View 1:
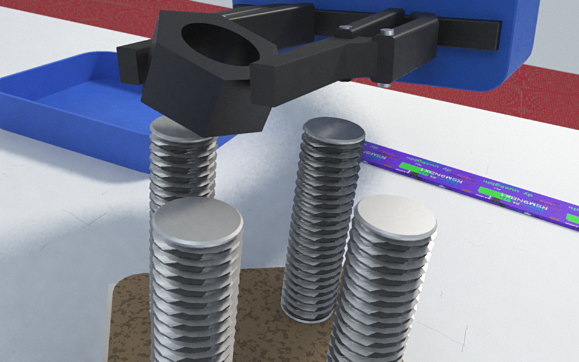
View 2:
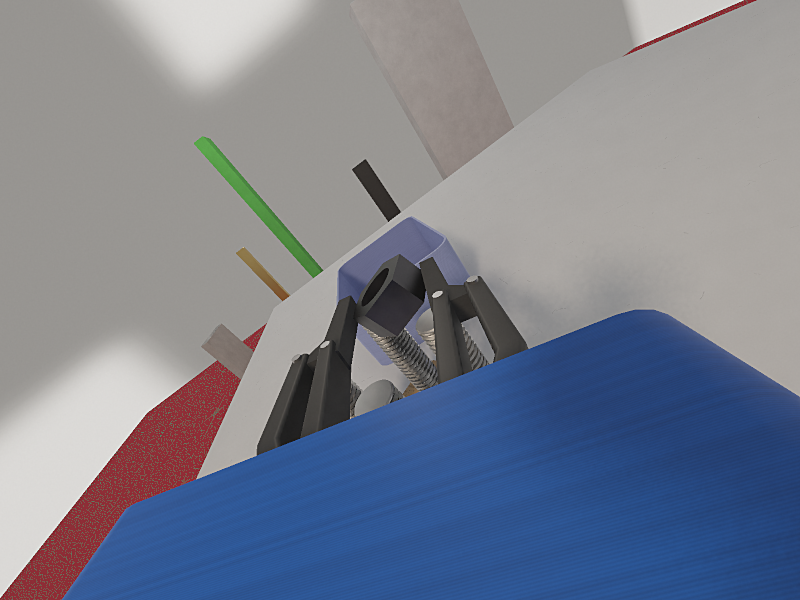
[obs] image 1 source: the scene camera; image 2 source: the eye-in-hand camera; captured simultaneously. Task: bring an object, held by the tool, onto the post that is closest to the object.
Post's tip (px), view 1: (184, 125)
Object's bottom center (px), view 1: (202, 99)
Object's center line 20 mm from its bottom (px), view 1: (220, 44)
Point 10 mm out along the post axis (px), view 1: (185, 97)
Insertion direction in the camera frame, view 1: [-0.11, 0.89, 0.45]
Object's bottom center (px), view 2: (404, 306)
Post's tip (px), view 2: (432, 317)
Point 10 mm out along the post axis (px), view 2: (422, 304)
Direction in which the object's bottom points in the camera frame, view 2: [0.78, 0.54, 0.32]
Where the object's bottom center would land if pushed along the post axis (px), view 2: (416, 323)
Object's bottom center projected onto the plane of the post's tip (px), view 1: (201, 136)
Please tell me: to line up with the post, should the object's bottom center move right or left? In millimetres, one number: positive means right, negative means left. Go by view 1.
-5.7
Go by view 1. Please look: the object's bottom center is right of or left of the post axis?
Right
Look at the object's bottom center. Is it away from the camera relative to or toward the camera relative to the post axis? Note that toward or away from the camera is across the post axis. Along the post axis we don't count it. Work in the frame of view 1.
Toward
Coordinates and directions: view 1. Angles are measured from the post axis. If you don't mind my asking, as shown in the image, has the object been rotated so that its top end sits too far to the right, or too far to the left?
Its top end sits 14° too far to the right.
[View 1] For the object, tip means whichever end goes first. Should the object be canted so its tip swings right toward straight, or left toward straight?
Right
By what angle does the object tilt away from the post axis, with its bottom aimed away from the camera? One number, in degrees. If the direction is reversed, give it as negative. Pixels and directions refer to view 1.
+11
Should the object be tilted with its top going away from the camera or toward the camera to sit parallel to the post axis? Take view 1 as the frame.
Away
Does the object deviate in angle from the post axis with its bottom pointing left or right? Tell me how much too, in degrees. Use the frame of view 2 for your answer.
Right, 17 degrees
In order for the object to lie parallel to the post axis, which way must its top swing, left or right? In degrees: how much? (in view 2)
Right, 17 degrees
